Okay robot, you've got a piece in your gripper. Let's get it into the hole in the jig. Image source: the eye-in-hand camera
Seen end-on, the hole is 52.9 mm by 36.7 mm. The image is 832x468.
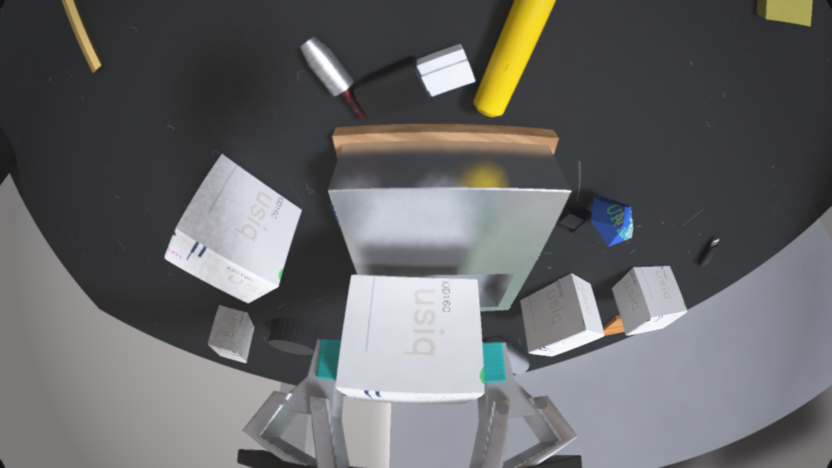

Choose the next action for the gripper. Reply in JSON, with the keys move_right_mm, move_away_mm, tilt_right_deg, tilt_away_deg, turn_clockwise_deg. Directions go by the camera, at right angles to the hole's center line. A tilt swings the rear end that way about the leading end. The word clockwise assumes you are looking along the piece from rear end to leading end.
{"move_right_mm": 19.0, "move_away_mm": 15.0, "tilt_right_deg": 1, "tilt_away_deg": 0, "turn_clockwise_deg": -2}

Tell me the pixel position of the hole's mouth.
(454, 293)

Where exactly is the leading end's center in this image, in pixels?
(413, 294)

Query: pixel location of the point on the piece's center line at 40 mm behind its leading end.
(410, 385)

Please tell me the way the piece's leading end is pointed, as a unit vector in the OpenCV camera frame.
[0.03, -0.79, 0.61]

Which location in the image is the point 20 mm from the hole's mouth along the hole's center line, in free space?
(456, 331)

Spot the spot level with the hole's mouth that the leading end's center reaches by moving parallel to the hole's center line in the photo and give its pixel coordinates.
(414, 280)

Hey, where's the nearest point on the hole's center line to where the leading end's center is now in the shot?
(455, 307)

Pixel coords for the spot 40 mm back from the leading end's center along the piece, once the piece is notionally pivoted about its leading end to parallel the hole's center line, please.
(412, 385)
